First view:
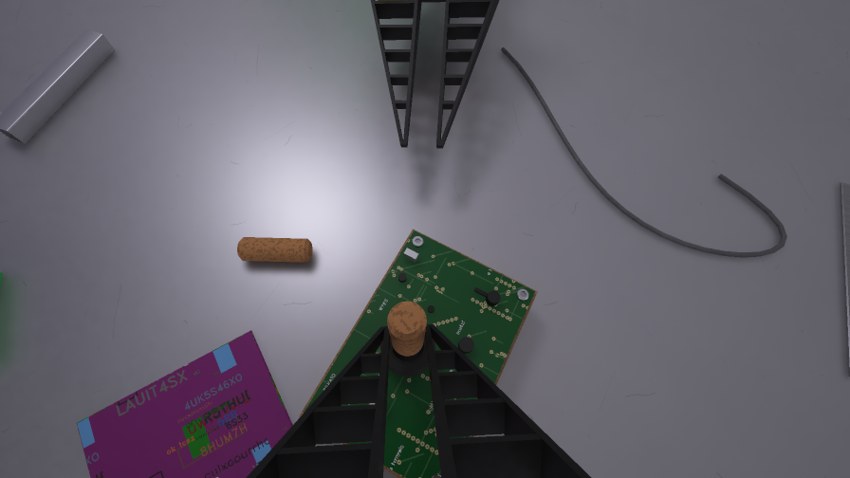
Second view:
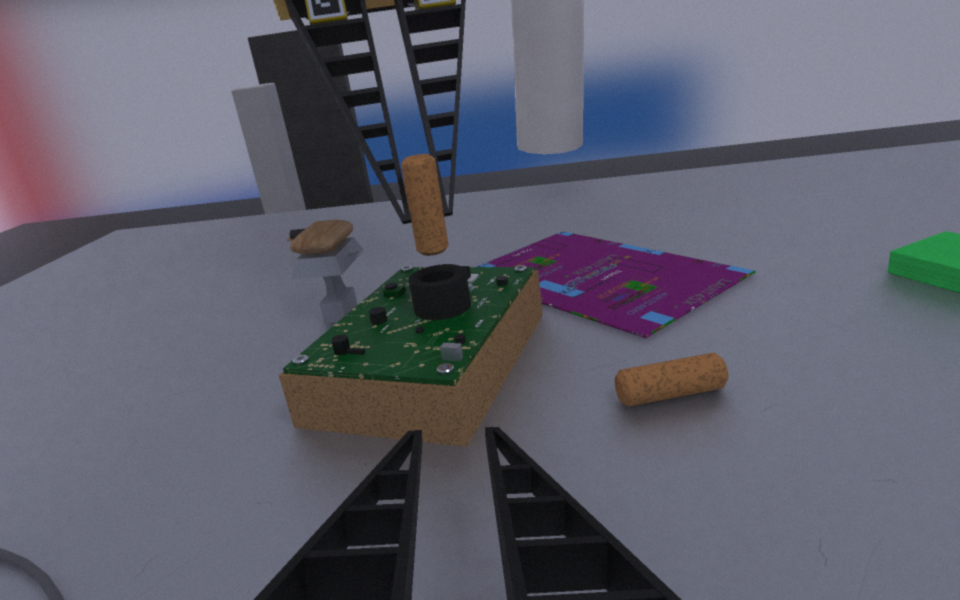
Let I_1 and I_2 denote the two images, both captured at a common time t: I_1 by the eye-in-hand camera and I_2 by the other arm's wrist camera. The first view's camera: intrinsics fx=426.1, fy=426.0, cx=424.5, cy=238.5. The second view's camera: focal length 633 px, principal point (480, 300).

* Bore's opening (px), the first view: (407, 344)
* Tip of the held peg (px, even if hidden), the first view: (407, 340)
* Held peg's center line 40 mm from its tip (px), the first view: (407, 320)
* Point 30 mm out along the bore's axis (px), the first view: (407, 332)
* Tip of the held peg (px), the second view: (433, 251)
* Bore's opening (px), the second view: (437, 274)
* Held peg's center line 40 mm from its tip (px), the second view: (418, 162)
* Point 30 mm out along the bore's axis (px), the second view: (426, 210)
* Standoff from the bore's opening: 10.9 mm
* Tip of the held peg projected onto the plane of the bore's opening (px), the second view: (437, 274)
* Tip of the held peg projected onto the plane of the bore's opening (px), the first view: (407, 344)
